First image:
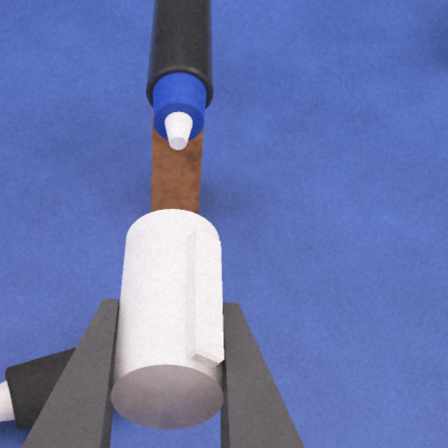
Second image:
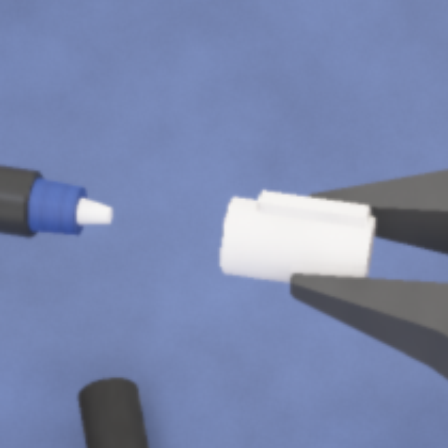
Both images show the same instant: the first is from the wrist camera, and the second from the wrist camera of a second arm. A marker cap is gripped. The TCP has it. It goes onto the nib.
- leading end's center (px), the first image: (172, 241)
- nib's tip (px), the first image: (178, 143)
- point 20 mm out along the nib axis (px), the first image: (175, 217)
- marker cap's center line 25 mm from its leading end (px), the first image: (168, 368)
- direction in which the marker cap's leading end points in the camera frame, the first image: [0.00, -0.60, 0.80]
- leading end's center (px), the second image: (228, 235)
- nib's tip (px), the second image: (110, 215)
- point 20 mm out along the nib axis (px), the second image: (203, 229)
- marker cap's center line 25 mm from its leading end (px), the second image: (346, 252)
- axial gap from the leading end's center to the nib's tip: 25 mm
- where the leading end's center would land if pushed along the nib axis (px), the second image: (109, 217)
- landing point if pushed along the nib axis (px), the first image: (176, 144)
